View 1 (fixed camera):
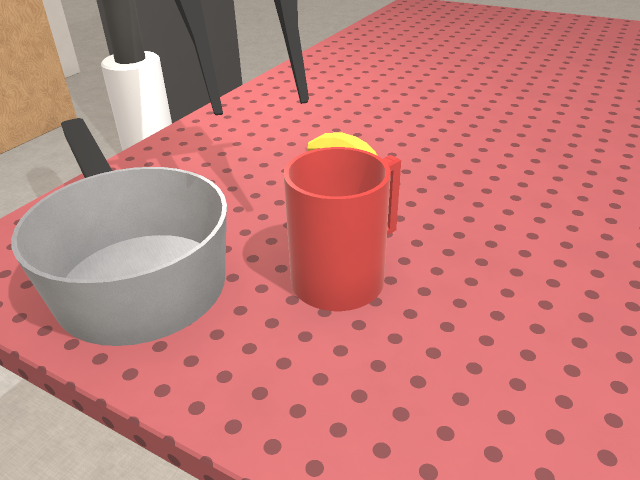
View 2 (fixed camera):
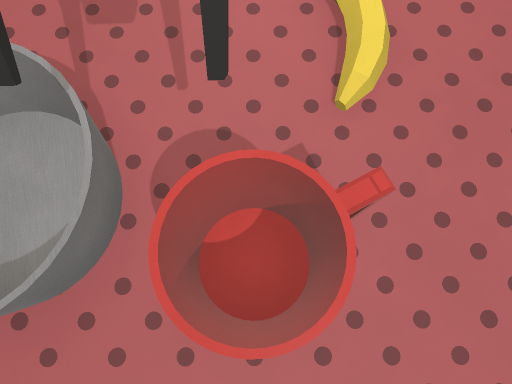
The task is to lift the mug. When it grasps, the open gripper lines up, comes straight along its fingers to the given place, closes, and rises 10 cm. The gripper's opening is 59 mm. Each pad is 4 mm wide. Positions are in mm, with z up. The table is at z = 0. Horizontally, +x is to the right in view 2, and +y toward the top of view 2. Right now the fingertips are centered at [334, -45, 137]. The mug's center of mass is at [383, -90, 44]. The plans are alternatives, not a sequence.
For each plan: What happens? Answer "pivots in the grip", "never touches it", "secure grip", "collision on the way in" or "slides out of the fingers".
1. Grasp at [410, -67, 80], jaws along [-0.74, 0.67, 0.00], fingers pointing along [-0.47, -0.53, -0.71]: secure grip
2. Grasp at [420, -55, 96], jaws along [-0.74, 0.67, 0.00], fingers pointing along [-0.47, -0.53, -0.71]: never touches it
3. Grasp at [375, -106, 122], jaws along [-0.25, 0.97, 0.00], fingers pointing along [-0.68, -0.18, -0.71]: never touches it
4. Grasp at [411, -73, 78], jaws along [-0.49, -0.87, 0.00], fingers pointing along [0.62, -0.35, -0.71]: secure grip
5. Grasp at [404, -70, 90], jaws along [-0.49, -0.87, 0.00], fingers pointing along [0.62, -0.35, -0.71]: secure grip
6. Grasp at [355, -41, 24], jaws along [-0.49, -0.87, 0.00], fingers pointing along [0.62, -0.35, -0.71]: collision on the way in
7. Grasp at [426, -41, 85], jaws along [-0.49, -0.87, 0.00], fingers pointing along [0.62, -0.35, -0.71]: collision on the way in
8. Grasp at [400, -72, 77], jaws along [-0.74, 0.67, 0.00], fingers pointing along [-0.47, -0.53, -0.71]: secure grip
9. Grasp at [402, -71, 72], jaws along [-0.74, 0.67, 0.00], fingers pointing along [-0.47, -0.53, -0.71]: secure grip
